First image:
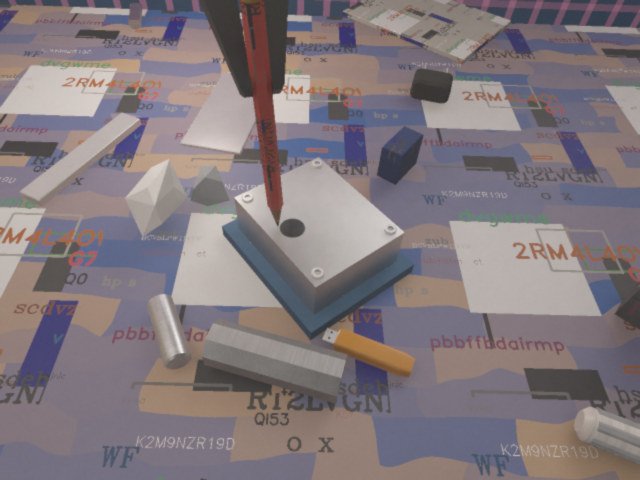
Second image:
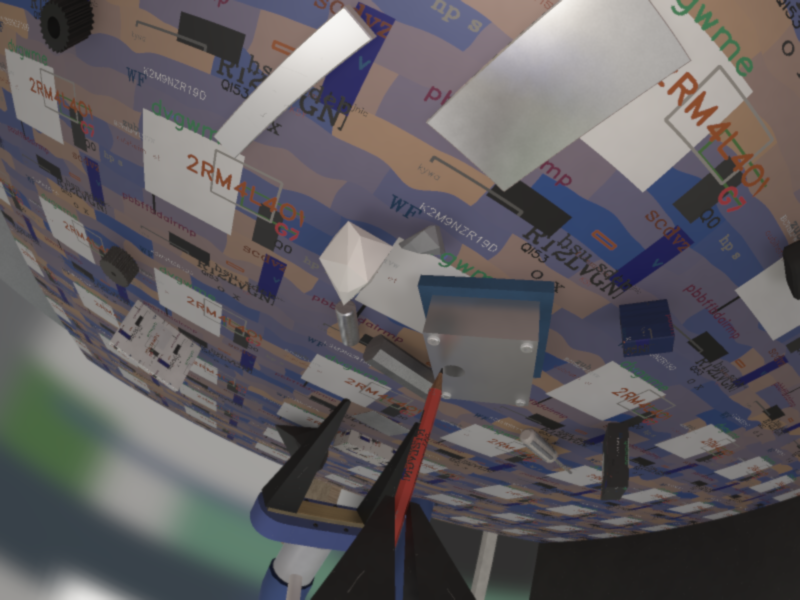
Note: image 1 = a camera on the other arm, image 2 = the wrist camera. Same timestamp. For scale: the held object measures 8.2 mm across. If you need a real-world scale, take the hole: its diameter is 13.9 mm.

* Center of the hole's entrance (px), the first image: (292, 227)
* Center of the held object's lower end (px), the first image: (277, 225)
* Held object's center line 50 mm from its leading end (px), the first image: (269, 153)
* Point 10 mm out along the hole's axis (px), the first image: (292, 215)
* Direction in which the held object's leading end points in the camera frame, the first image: [0.02, 0.62, 0.78]
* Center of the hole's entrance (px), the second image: (453, 371)
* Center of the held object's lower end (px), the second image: (442, 368)
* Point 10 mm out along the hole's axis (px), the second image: (450, 385)
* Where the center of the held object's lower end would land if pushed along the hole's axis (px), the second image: (442, 366)
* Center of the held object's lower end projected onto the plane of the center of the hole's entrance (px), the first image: (277, 227)

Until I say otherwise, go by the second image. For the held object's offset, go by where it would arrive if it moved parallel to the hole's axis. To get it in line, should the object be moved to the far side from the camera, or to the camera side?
To the far side from the camera, 3 mm.

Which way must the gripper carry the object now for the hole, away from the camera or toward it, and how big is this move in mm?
Away from the camera, 3 mm.

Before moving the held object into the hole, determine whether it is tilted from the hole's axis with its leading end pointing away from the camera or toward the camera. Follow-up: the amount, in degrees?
Away, 1°

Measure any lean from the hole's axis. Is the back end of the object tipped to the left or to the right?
left

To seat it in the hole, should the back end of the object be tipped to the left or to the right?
right

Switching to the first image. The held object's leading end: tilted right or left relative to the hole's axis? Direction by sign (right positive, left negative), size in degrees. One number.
3

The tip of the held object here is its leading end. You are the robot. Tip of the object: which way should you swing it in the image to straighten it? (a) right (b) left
b
